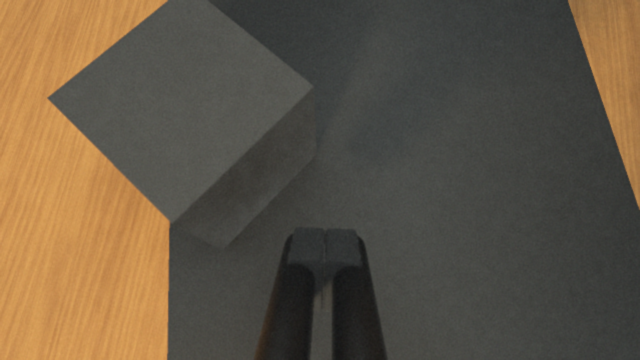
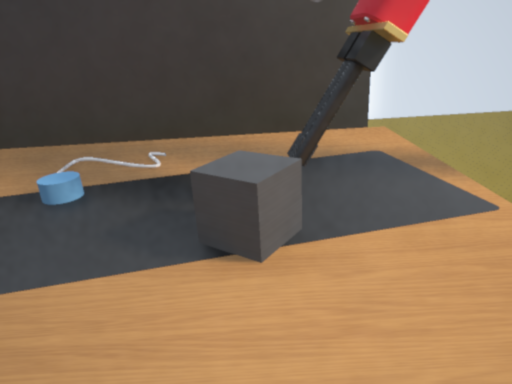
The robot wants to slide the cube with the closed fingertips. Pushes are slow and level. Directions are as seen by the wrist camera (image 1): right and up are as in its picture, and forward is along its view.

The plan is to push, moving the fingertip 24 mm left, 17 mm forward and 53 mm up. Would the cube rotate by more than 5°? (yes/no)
yes

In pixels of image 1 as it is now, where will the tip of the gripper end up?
[259, 100]

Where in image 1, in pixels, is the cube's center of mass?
[206, 131]
